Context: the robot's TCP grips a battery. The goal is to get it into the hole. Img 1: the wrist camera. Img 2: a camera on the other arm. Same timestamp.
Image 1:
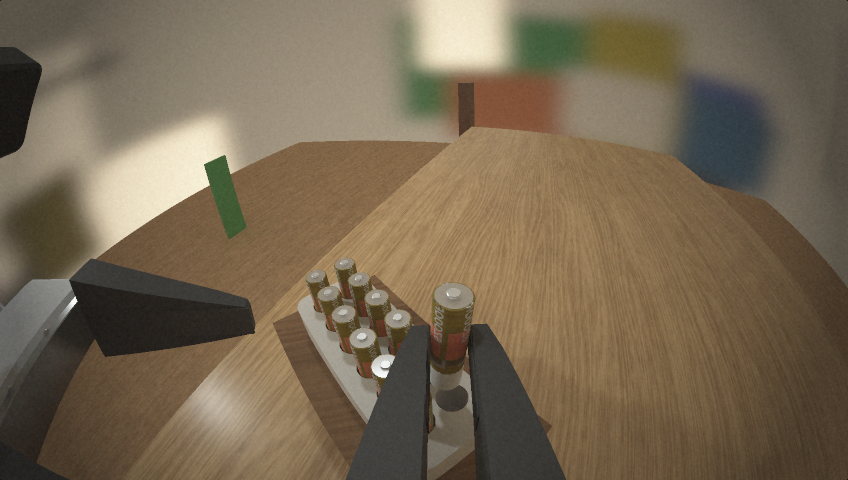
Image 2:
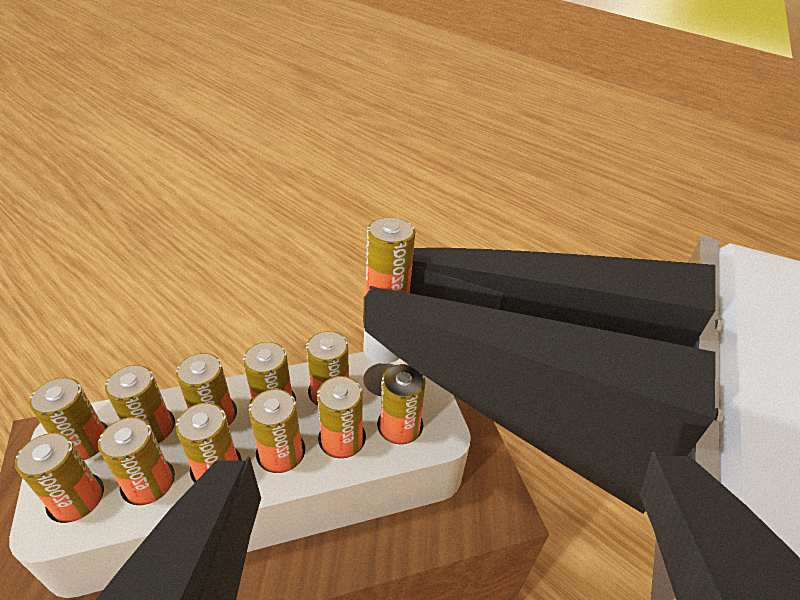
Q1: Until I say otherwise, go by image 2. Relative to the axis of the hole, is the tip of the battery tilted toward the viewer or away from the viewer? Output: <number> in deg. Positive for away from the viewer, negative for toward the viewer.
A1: -3.0
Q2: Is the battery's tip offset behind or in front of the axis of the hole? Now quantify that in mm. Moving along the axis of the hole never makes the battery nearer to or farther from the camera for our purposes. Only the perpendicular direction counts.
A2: In front, 3 mm
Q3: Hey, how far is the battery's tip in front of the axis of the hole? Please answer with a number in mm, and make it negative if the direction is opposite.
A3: 3
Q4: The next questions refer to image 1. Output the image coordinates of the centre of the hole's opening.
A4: [451, 397]
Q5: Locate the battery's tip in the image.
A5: [445, 377]
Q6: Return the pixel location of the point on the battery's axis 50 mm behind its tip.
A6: [453, 295]
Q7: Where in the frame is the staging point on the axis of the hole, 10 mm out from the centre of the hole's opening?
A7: [452, 387]
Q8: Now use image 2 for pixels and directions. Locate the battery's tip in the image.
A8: [383, 349]
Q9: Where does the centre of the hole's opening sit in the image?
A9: [384, 379]
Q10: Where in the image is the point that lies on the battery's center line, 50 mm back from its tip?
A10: [391, 229]
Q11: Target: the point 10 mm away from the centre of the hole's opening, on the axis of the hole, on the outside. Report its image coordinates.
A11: [385, 362]
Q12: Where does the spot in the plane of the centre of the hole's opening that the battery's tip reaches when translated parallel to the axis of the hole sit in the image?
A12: [382, 386]
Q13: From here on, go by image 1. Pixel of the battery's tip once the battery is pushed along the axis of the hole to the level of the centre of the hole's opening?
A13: [445, 398]
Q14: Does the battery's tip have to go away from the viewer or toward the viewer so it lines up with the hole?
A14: Away
